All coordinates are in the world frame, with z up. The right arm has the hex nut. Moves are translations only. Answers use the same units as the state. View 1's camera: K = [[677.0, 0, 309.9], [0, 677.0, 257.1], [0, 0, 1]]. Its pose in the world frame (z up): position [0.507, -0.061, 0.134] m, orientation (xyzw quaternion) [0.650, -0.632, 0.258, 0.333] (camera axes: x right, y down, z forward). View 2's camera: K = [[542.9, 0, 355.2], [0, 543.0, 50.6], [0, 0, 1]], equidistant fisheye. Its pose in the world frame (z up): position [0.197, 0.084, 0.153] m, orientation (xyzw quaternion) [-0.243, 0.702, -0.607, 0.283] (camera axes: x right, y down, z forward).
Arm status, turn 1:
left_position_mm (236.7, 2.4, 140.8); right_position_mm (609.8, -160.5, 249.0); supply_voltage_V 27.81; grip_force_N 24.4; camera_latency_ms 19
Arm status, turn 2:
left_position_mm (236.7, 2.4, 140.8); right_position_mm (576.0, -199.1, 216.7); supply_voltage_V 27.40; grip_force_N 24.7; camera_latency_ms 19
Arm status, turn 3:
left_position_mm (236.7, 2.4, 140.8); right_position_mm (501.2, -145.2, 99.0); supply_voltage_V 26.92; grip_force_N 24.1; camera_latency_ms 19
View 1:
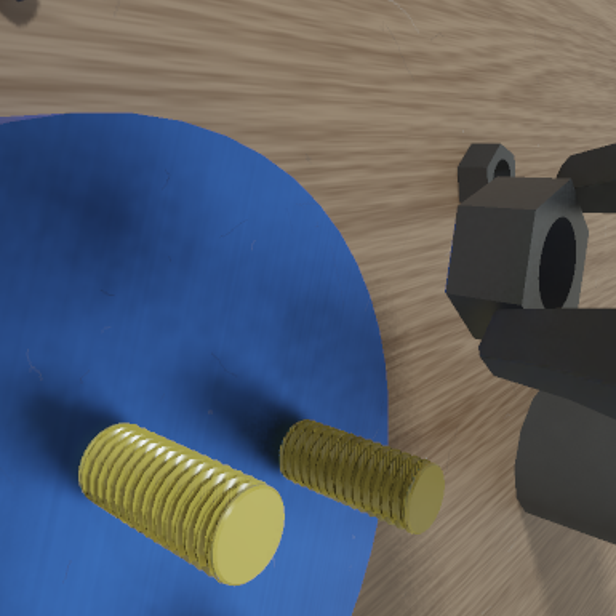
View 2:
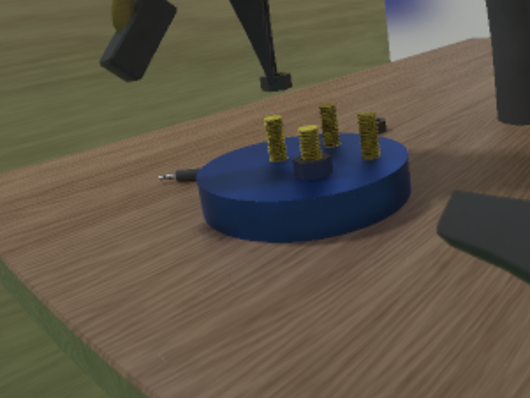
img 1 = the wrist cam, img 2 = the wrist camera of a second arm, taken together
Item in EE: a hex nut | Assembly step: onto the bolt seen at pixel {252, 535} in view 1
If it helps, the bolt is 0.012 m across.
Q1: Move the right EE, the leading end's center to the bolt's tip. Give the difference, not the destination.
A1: (-32.8, 30.8, -10.6)

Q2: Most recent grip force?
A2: 24.1 N

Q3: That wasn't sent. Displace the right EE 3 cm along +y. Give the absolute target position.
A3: (501.2, -115.2, 99.0)

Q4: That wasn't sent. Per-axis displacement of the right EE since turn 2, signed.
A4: (-74.8, 53.9, -117.7)
